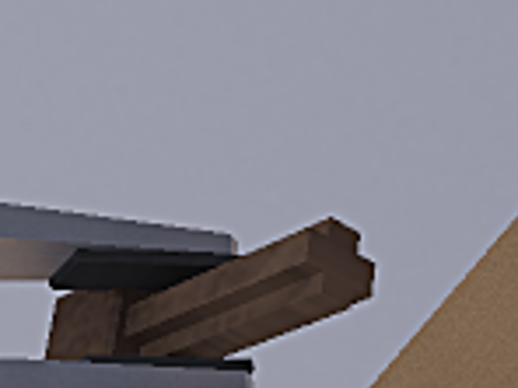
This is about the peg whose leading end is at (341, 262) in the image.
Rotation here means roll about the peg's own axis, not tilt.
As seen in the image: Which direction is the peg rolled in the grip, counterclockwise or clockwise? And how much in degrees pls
17 deg clockwise

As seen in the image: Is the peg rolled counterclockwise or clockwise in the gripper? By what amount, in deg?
17 deg clockwise
